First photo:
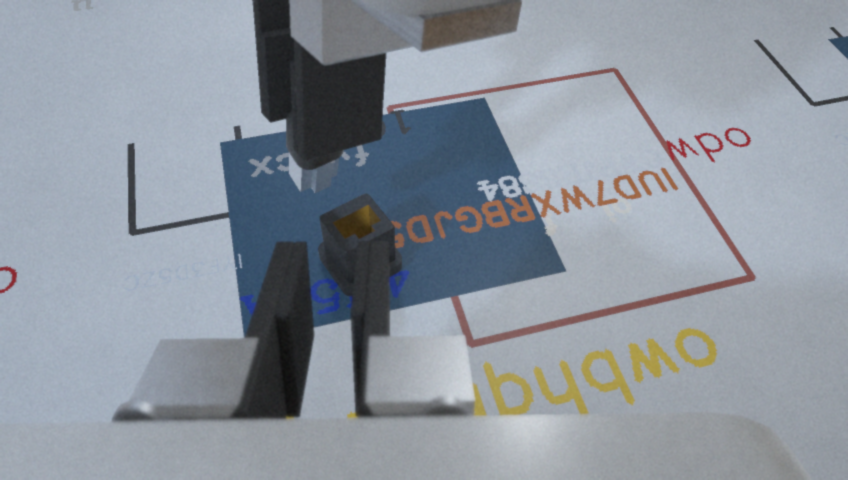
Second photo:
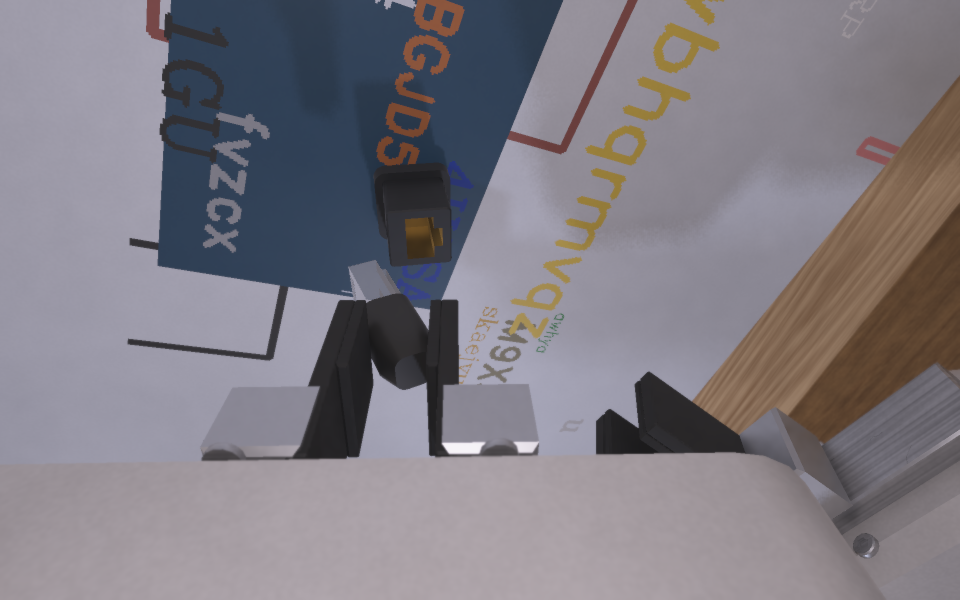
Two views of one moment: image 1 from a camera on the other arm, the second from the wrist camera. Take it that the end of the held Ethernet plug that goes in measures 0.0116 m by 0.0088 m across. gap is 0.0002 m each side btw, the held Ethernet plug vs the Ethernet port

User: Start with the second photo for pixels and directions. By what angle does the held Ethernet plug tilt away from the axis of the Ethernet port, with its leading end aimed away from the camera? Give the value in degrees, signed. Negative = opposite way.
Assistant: 0

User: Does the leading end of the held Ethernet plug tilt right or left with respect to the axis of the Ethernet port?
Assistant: left

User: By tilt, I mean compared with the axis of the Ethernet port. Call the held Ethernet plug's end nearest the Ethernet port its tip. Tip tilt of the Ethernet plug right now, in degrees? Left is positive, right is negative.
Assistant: +16°

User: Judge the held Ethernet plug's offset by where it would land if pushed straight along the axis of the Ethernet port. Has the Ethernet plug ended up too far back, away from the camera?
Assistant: Yes

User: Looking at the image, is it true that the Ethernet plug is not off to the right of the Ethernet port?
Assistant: Yes

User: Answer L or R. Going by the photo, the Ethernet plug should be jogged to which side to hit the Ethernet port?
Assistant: R
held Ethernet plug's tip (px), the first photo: (313, 174)
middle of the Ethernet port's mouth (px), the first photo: (356, 221)
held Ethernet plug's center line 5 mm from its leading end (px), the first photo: (313, 166)
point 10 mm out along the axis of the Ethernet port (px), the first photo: (354, 199)
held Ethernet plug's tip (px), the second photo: (364, 282)
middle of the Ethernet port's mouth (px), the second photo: (420, 238)
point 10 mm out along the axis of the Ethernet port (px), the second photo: (424, 261)
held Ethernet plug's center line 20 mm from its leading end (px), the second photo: (392, 332)
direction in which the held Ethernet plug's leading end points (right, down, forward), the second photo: [-0.44, -0.57, 0.69]
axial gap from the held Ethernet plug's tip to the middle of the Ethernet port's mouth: 9.3 mm
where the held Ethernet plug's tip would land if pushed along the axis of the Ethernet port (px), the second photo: (363, 259)
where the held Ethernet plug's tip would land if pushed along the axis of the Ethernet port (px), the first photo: (316, 195)

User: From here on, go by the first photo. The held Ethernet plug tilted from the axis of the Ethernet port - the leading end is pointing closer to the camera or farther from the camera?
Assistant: farther
